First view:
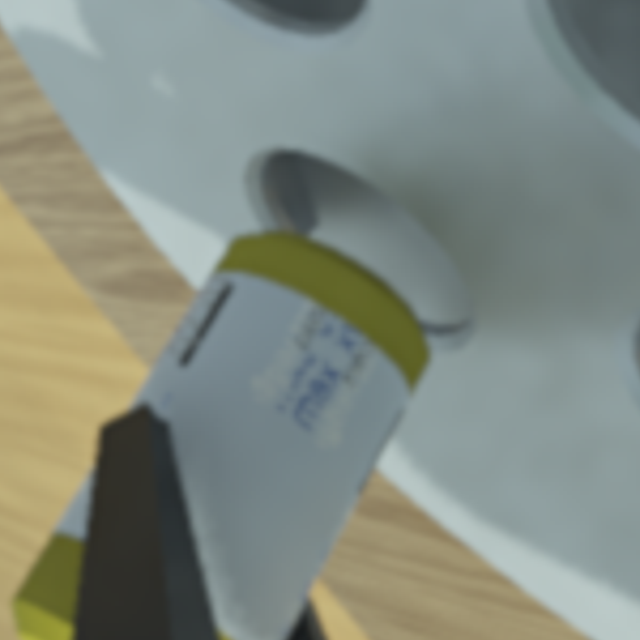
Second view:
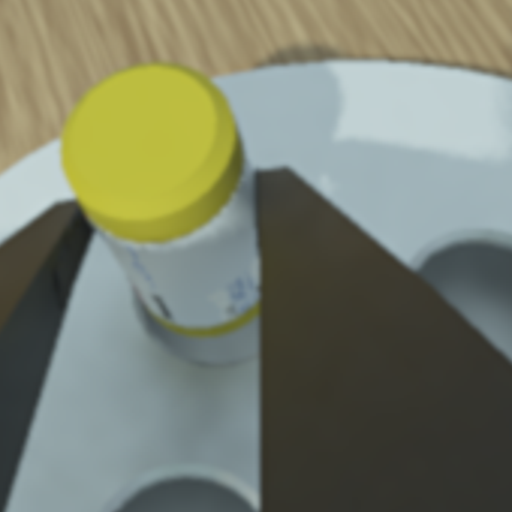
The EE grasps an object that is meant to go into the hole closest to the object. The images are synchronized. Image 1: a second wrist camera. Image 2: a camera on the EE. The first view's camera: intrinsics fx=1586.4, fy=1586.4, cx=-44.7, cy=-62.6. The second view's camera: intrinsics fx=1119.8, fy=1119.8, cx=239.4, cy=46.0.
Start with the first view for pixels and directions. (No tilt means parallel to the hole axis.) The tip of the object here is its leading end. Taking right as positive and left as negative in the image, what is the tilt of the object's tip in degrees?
-9°
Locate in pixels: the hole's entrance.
[354, 251]
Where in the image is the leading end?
[335, 287]
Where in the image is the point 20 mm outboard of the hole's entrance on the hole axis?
[234, 393]
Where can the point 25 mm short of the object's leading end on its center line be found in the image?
[213, 502]
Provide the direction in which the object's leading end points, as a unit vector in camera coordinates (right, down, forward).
[0.56, -0.72, 0.41]
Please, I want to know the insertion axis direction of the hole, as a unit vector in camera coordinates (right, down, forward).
[0.68, -0.61, 0.41]
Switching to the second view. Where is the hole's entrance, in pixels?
[218, 283]
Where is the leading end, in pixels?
[211, 272]
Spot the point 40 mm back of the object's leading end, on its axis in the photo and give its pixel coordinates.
[152, 148]
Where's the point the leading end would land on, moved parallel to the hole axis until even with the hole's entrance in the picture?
[212, 285]
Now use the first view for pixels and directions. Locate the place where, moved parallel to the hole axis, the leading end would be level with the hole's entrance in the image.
[359, 258]
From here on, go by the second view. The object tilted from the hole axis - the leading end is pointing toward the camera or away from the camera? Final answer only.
Away
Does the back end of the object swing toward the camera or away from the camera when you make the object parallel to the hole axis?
Away
